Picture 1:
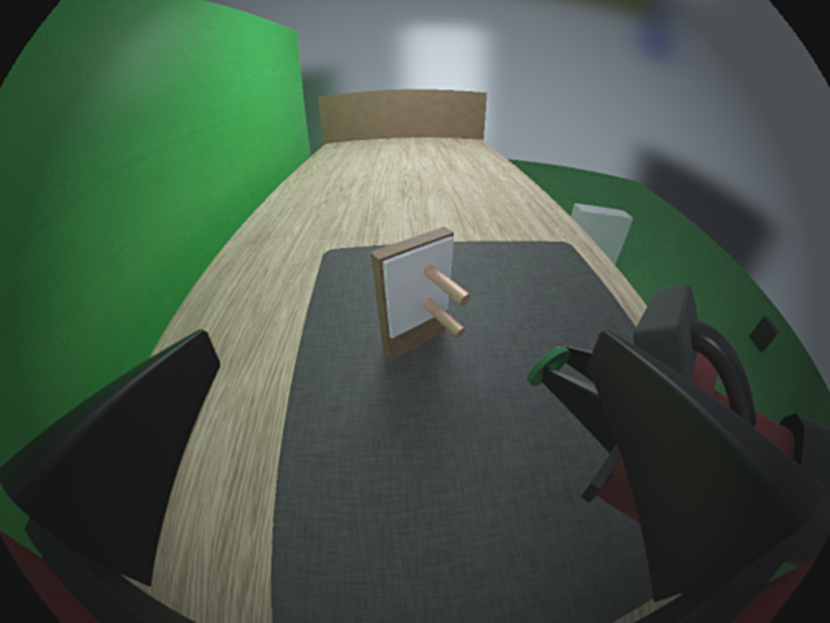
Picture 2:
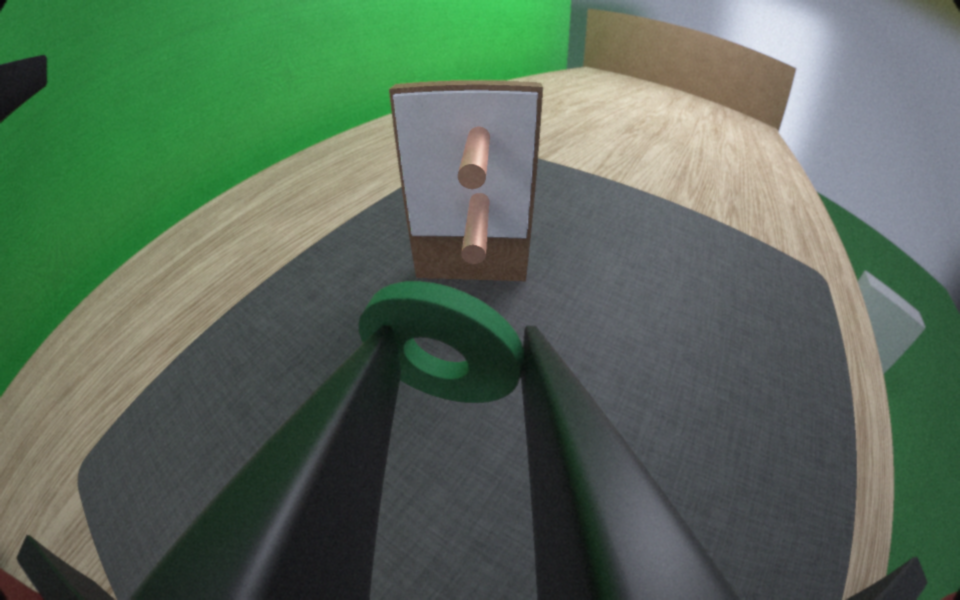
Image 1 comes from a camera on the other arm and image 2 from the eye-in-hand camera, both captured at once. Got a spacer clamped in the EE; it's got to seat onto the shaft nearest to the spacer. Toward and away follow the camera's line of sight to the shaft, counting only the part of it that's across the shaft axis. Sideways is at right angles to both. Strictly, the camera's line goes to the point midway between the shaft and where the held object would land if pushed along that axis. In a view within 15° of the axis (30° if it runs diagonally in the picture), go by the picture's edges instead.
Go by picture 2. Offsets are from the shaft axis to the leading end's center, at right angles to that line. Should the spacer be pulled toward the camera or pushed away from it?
pushed
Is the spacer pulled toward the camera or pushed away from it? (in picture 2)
pulled
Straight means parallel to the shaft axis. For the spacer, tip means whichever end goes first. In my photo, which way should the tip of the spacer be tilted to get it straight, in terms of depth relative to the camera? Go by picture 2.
Away from the camera
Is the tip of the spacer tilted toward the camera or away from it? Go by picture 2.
toward
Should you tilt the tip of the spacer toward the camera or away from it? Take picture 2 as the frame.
away
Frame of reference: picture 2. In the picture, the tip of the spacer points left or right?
right
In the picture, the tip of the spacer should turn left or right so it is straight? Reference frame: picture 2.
left
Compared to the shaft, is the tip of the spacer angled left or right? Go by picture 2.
Right.
